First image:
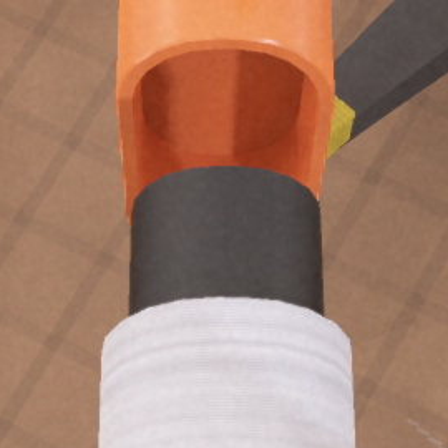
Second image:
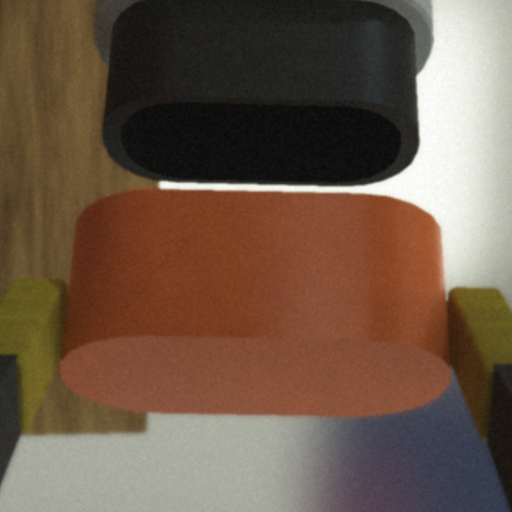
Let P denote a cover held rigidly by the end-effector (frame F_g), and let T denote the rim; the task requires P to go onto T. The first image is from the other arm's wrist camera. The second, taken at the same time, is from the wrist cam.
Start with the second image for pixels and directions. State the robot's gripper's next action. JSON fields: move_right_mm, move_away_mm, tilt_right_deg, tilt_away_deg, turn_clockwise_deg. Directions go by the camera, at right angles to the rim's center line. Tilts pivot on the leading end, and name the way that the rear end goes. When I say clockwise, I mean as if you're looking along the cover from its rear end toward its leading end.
{"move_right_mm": 0.0, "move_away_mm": 0.0, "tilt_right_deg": 0, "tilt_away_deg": 0, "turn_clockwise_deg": 0}
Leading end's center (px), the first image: (223, 165)
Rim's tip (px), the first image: (223, 269)
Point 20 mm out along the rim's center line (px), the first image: (222, 145)
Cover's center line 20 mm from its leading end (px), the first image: (222, 48)
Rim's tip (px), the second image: (261, 144)
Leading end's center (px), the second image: (259, 239)
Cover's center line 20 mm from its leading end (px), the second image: (256, 366)
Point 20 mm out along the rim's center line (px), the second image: (258, 260)
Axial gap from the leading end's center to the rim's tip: 16.6 mm
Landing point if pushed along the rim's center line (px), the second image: (261, 144)
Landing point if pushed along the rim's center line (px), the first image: (223, 269)
